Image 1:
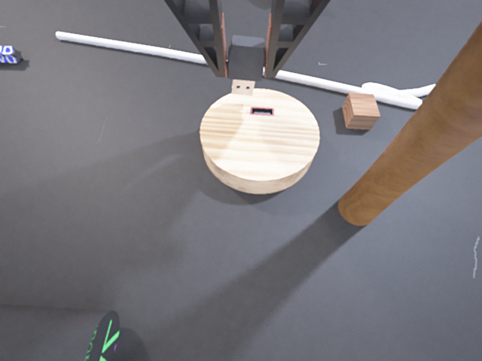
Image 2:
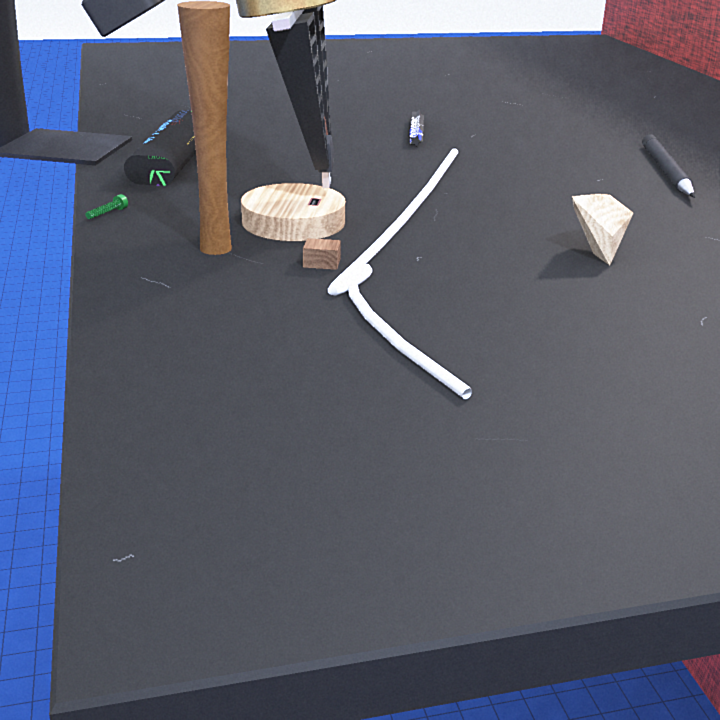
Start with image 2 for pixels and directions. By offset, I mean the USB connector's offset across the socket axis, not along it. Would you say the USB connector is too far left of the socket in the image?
No
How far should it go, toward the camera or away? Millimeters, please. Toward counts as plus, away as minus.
+11 mm
